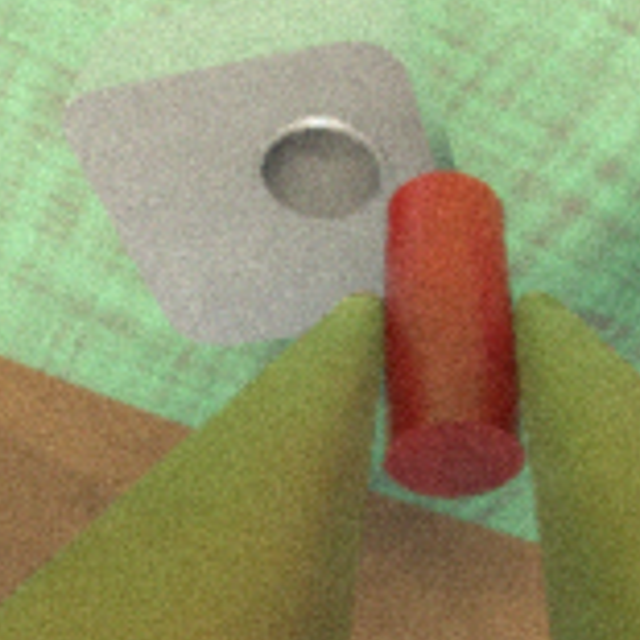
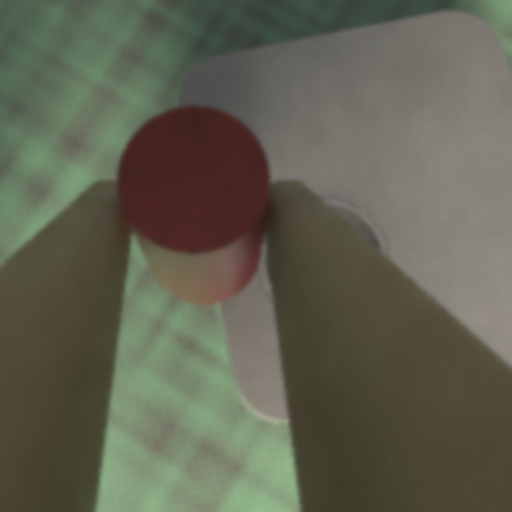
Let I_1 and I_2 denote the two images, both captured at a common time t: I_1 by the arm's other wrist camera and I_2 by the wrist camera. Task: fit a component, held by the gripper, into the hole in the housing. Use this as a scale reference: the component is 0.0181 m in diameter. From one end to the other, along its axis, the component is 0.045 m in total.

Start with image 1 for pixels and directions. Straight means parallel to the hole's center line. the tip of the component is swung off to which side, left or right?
left

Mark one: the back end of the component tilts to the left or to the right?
right

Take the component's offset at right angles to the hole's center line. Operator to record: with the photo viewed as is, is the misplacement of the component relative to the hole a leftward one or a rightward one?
Rightward

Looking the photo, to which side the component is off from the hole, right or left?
Right
